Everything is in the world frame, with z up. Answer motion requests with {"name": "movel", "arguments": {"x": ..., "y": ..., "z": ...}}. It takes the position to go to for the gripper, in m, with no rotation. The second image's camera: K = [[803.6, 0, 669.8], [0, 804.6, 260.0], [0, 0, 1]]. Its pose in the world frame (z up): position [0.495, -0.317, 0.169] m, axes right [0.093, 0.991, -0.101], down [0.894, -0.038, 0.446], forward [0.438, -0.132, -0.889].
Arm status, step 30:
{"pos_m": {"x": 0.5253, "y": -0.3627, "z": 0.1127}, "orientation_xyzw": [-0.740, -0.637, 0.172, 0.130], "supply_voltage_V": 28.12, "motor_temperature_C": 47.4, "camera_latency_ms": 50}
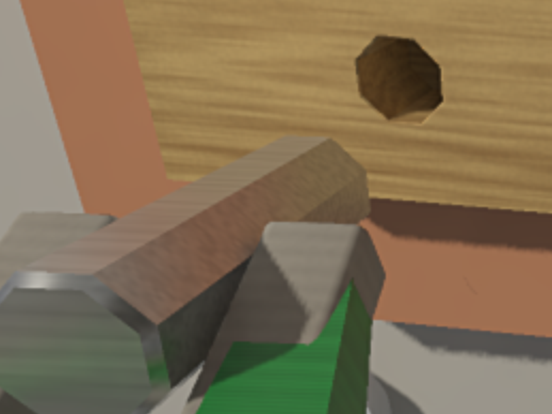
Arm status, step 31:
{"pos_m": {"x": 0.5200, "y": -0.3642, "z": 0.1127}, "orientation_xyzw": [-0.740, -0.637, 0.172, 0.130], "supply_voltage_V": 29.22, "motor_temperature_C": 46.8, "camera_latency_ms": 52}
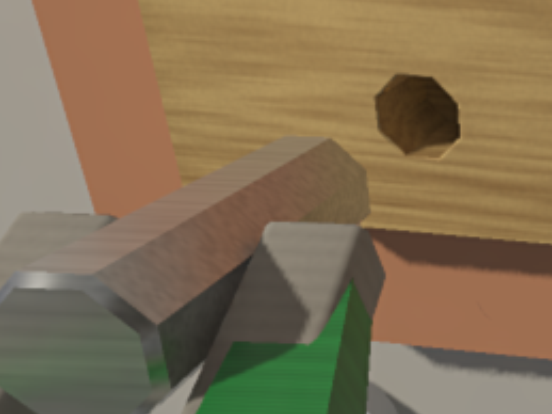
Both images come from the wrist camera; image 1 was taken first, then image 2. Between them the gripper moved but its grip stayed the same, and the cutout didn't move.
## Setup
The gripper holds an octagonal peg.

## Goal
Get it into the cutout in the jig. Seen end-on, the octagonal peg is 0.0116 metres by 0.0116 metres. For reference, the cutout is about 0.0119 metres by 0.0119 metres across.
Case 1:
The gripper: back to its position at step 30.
{"name": "movel", "arguments": {"x": 0.5253, "y": -0.3627, "z": 0.1127}}
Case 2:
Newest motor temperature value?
46.8 C
